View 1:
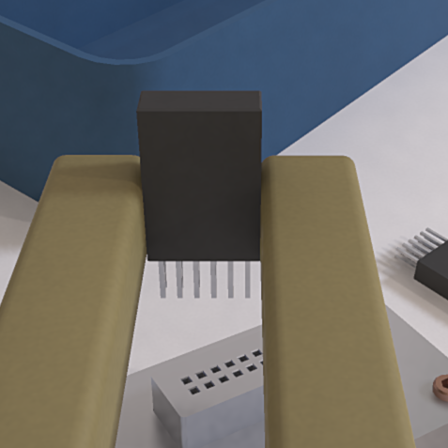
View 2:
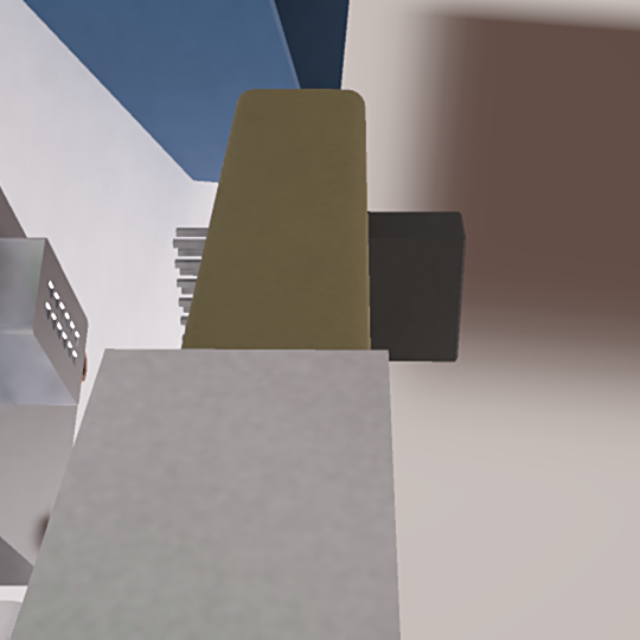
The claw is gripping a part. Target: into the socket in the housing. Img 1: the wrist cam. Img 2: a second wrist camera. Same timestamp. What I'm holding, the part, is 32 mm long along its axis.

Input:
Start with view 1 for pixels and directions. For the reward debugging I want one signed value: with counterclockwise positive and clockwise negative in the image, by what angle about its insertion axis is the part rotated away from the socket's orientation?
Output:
-31°
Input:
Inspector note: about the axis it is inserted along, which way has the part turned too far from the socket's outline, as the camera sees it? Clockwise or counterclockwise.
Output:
clockwise
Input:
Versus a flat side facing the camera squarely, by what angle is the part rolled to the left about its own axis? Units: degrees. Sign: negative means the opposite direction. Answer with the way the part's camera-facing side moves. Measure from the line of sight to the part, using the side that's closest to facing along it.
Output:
3
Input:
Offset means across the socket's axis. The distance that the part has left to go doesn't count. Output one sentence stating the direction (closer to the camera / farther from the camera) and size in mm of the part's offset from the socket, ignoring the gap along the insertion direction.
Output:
The part is 3.7 mm farther from the camera.
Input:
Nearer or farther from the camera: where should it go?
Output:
nearer
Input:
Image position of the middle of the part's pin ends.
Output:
(205, 291)
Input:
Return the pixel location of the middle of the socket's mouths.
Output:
(226, 371)
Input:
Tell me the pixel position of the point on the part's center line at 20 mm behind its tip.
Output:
(202, 176)
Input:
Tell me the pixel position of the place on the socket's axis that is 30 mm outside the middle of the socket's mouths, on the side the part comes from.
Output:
(224, 208)
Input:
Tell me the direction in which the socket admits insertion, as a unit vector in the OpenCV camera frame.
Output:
[0.01, 0.83, 0.56]
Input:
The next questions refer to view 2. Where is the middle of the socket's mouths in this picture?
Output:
(63, 326)
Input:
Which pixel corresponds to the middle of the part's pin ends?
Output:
(179, 286)
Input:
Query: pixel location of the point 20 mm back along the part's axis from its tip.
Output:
(355, 287)
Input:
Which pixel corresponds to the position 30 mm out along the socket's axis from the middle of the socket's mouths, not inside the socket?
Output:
(330, 327)
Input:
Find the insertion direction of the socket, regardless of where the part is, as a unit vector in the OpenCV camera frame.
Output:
[-1.00, -0.01, 0.01]
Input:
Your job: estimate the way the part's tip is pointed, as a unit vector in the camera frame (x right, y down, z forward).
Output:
[-1.00, -0.01, 0.01]
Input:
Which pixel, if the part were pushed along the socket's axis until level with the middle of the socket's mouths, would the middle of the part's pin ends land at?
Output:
(66, 286)
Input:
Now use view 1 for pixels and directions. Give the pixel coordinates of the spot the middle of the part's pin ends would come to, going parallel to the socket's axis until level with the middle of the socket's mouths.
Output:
(207, 355)
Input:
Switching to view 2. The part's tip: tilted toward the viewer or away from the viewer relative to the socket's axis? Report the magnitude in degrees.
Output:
0°
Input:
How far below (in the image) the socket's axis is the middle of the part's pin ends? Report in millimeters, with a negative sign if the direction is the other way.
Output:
-4.5
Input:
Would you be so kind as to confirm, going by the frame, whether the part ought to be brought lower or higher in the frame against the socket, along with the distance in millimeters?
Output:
Lower, 4.5 mm
